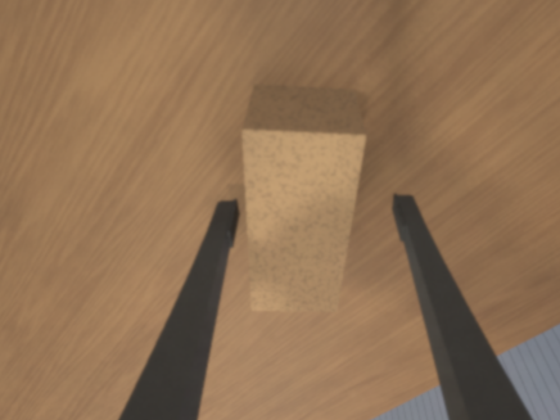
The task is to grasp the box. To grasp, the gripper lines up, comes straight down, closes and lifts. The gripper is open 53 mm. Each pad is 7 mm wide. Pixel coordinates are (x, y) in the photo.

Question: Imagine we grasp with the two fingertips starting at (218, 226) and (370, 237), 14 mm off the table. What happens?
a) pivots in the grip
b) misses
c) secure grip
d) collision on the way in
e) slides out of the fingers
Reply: c
